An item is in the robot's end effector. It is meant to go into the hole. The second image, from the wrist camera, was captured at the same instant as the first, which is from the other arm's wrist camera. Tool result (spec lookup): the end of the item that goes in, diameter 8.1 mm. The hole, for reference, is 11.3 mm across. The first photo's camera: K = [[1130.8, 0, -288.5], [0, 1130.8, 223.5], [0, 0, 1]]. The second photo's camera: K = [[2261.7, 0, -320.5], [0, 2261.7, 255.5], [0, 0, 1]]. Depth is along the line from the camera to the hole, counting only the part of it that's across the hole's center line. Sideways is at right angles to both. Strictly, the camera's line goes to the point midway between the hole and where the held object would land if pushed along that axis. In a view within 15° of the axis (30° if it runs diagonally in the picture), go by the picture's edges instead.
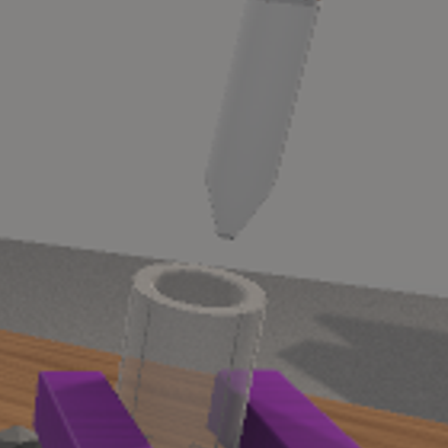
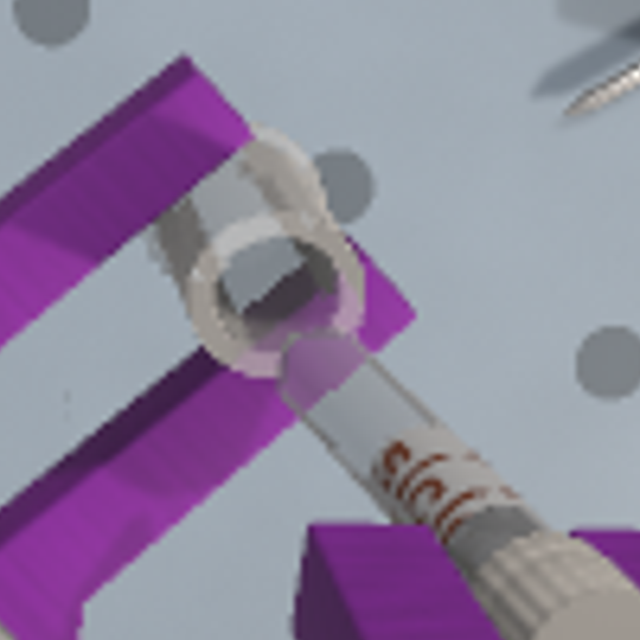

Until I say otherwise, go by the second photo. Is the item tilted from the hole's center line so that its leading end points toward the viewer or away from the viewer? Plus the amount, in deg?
5° toward
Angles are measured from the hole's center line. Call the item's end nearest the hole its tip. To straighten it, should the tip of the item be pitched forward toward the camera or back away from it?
The tip should be pitched back away from the camera.
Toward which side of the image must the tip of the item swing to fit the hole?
Right
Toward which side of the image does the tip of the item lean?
Left
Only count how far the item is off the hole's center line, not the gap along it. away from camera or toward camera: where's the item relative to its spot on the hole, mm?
away from camera, 2 mm
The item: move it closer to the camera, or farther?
Closer
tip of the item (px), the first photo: (225, 236)
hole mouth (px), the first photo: (198, 287)
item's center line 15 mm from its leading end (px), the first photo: (253, 121)
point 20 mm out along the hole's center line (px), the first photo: (223, 141)
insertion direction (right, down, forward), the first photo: [0.00, 0.93, 0.36]
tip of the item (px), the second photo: (295, 343)
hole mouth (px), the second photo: (276, 296)
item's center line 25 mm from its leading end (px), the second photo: (398, 451)
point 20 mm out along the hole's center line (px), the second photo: (315, 369)
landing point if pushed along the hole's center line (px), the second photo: (281, 317)
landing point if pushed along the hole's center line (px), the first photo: (216, 290)
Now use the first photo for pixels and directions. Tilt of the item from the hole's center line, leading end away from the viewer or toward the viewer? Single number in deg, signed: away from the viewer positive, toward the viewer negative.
-8
